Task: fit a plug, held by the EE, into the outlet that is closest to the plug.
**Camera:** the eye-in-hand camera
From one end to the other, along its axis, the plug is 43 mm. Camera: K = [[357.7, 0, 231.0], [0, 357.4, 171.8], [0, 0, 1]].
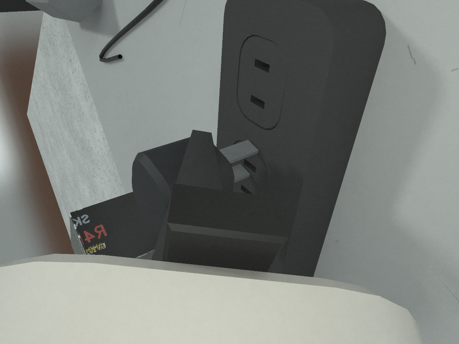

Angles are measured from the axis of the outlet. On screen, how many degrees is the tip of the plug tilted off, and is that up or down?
2°, up
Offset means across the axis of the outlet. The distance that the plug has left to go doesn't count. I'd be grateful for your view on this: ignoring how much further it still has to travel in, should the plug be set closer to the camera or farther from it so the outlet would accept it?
farther
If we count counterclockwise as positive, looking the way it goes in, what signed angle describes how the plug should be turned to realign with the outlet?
13°
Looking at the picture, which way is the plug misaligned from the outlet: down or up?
Up
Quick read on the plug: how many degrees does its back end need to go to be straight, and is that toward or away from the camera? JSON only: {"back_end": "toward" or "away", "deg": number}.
{"back_end": "away", "deg": 2}
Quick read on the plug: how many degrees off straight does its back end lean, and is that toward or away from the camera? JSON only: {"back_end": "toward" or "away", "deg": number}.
{"back_end": "toward", "deg": 2}
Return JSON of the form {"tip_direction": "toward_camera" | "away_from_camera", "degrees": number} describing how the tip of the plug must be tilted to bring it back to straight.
{"tip_direction": "toward_camera", "degrees": 2}
